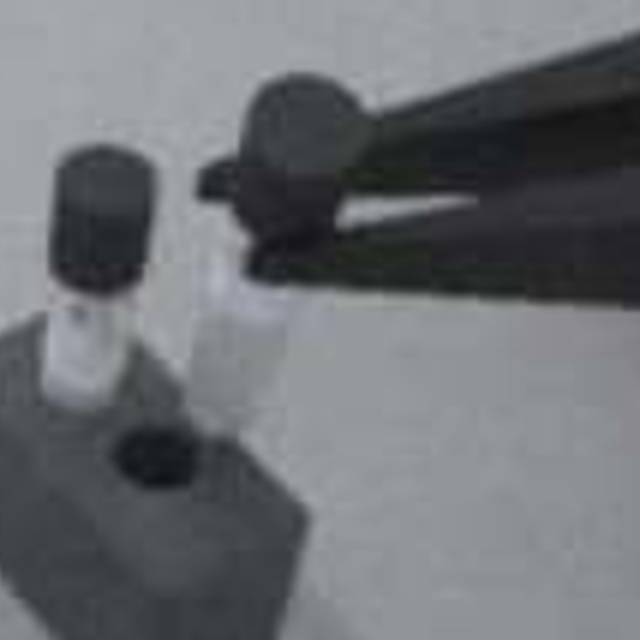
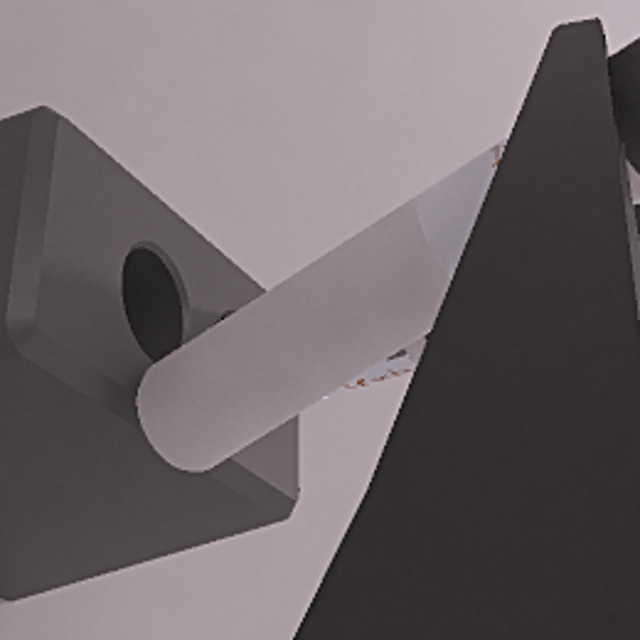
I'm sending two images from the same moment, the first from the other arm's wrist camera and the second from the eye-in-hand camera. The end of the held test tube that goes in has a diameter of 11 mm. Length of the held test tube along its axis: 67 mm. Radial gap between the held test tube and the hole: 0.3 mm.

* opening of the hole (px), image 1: [156, 455]
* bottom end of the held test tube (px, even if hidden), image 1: [220, 404]
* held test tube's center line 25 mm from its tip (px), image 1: [247, 315]
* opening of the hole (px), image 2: [157, 303]
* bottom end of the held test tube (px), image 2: [175, 420]
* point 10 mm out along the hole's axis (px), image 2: [249, 273]
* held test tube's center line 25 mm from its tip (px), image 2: [386, 286]
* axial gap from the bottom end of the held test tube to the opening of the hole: 1.6 mm
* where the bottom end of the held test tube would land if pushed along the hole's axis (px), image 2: [160, 425]
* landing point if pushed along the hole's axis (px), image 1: [218, 412]
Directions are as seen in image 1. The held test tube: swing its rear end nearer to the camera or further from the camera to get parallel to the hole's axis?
further
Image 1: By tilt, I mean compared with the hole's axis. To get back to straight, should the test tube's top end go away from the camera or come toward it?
Away
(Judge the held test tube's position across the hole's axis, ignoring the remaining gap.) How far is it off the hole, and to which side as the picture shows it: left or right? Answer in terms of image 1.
7.1 mm to the right
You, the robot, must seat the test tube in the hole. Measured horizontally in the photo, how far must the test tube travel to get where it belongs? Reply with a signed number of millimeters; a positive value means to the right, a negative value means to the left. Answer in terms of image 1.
-7.1 mm
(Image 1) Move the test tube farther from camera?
No
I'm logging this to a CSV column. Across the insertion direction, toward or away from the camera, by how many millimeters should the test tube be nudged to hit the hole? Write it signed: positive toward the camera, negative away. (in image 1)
9.9
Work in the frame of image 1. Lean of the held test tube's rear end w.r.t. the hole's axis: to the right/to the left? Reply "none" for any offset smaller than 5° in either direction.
none
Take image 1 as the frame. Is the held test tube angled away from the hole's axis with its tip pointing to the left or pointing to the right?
left
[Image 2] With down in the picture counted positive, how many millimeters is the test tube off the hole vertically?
11.1 mm
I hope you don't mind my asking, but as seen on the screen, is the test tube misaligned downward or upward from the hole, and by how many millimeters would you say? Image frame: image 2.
Downward, 11.1 mm
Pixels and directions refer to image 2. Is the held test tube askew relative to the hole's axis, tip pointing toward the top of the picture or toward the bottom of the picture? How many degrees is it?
14° down
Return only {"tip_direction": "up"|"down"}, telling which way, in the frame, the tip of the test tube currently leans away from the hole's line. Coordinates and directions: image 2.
{"tip_direction": "down"}
